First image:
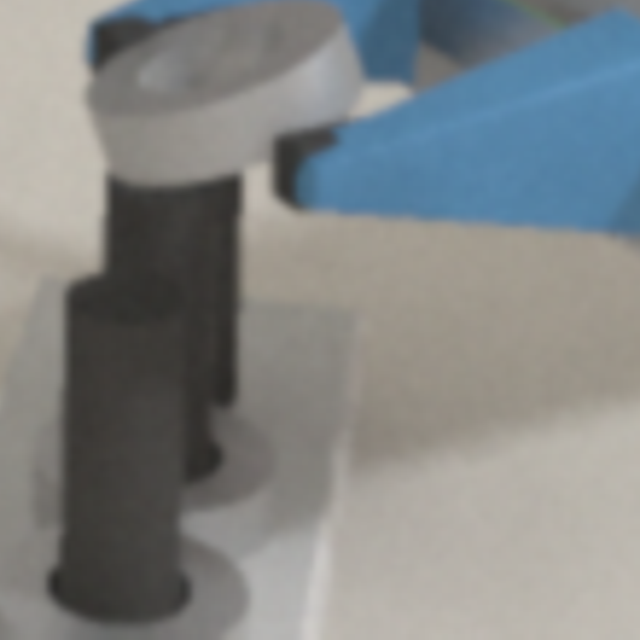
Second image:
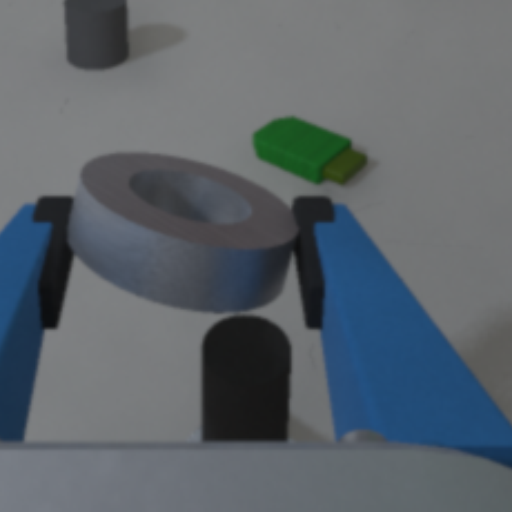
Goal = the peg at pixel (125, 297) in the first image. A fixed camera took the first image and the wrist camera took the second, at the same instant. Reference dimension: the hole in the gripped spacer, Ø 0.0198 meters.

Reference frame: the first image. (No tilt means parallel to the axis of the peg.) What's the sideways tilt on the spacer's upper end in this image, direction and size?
Left, 20°

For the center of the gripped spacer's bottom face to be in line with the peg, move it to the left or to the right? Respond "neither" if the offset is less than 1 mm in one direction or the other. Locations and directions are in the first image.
left

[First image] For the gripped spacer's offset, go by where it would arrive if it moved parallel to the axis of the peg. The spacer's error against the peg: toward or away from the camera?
Toward

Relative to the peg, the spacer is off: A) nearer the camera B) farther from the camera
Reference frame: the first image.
A

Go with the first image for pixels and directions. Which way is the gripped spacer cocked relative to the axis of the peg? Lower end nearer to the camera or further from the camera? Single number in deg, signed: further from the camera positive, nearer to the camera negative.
-3

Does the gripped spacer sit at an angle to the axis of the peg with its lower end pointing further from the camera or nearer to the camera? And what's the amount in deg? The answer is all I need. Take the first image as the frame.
nearer, 3°

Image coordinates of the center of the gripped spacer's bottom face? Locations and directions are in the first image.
x=235, y=124

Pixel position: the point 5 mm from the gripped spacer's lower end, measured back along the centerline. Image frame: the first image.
x=223, y=88

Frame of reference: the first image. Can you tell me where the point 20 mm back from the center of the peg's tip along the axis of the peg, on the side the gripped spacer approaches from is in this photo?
x=128, y=155

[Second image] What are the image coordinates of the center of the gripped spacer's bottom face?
x=175, y=252

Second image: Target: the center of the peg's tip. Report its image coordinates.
x=246, y=348

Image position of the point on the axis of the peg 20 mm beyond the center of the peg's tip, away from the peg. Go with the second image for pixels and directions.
x=248, y=255

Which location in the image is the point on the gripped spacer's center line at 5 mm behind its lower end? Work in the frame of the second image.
x=183, y=222

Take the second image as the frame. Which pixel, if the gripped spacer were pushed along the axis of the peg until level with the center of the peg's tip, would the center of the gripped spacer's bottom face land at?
x=177, y=387

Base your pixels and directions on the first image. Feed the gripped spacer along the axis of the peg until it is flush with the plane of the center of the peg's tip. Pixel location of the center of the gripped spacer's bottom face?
x=230, y=321
